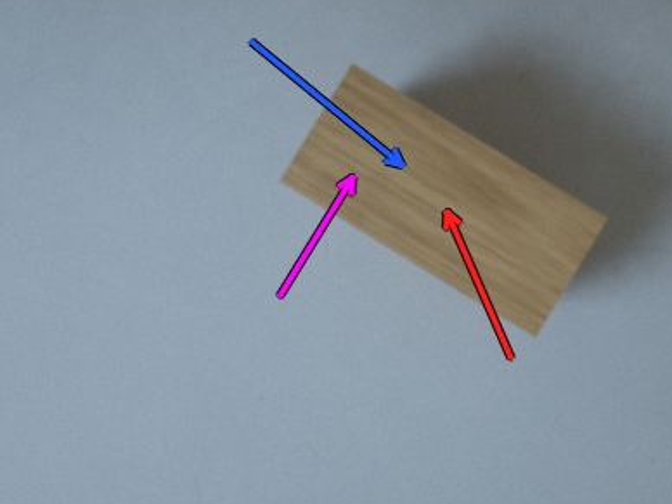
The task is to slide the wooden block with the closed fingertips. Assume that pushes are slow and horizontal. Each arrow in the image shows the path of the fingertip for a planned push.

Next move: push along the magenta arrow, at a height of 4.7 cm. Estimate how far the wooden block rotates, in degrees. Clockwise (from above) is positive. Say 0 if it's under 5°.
21
